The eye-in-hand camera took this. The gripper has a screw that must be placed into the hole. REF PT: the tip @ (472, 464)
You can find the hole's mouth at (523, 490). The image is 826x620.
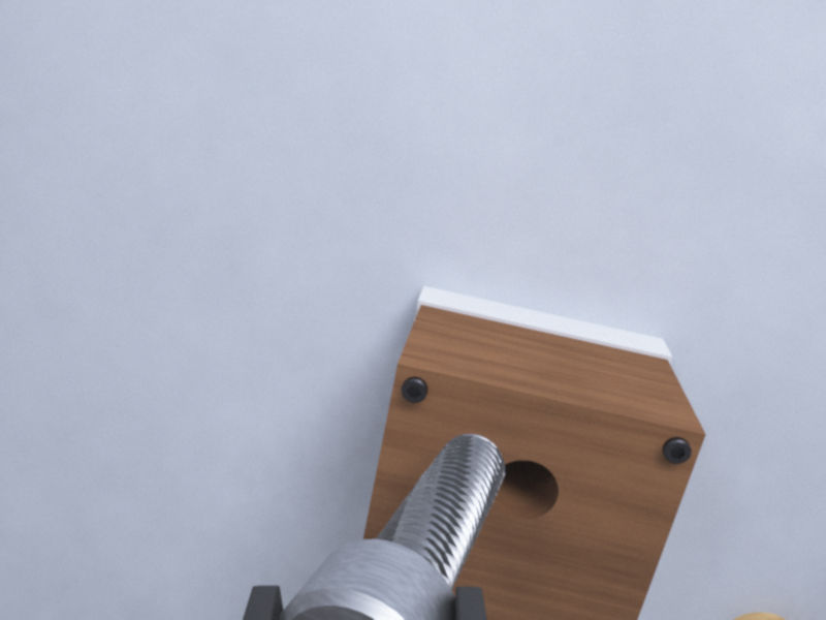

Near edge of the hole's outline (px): (525, 460)
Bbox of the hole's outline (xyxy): [489, 460, 558, 519]
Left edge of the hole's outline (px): (489, 487)
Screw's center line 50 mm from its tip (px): (404, 578)
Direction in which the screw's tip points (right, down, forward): [0.31, -0.19, 0.93]
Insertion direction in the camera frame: [0.13, -0.32, 0.94]
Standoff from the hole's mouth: 14.3 mm
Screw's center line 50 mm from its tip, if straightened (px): (456, 617)

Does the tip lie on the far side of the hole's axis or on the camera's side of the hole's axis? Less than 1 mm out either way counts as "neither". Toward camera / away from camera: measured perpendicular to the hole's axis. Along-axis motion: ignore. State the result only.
Camera's side

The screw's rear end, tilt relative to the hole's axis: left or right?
Left

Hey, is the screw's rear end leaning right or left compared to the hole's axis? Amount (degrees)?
Left, 10 degrees

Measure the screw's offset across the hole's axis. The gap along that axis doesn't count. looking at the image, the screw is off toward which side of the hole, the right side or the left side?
the left side

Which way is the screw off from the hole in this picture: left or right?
left

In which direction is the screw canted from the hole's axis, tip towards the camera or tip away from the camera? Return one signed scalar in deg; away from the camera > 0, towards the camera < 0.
7

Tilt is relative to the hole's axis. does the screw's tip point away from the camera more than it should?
yes
